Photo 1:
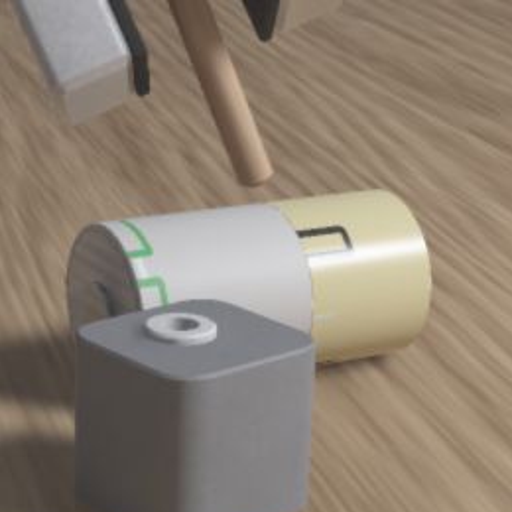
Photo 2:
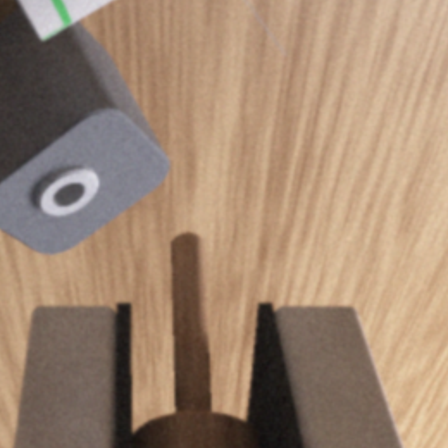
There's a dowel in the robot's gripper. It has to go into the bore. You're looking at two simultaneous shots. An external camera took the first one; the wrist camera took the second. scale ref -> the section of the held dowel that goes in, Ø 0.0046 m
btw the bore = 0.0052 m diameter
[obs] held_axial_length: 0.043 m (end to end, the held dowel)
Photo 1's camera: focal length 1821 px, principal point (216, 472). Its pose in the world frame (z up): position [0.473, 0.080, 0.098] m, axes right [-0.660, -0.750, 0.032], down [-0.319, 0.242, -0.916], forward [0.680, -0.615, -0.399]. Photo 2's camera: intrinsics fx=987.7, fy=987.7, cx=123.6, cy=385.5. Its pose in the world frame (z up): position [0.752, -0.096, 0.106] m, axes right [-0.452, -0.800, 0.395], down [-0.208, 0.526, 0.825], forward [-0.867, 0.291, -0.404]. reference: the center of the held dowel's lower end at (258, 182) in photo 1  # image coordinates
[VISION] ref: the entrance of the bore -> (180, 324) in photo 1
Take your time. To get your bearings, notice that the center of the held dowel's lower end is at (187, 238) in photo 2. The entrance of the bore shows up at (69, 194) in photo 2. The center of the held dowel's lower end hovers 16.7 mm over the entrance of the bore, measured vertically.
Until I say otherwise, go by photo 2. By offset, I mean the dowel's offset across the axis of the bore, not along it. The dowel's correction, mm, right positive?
-11.7 mm
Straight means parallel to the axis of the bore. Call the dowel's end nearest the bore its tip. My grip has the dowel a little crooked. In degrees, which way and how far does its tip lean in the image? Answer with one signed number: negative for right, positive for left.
-22°
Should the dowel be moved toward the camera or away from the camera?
away from the camera
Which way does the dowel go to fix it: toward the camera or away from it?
Away from the camera, 2.1 mm.
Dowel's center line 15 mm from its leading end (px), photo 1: (215, 73)
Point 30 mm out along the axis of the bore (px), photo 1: (186, 86)
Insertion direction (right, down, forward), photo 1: [-0.03, 0.92, 0.40]
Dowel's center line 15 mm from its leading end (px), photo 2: (190, 337)
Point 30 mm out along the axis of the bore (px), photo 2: (154, 366)
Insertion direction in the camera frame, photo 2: [-0.40, -0.82, 0.40]
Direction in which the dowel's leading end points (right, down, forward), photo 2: [0.00, -0.90, 0.43]
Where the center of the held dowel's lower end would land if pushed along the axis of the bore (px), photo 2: (137, 147)
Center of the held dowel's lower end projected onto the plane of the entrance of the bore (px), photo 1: (252, 307)
